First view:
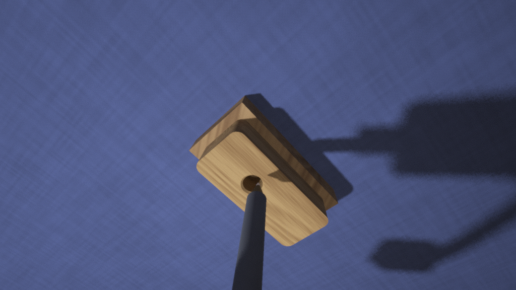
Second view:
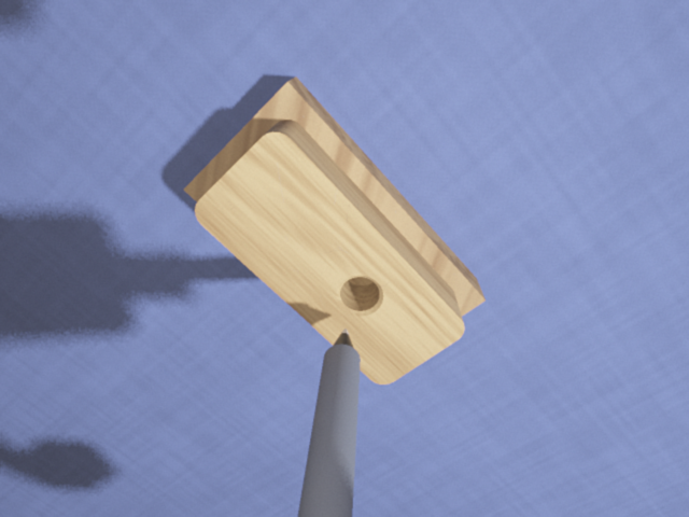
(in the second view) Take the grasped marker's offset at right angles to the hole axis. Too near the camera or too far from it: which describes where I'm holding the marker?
Too far from it.
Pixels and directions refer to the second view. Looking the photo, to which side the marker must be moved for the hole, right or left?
Right
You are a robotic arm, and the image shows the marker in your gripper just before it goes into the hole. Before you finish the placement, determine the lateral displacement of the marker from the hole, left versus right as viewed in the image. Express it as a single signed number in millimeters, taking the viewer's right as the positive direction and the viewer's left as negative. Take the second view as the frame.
-4 mm
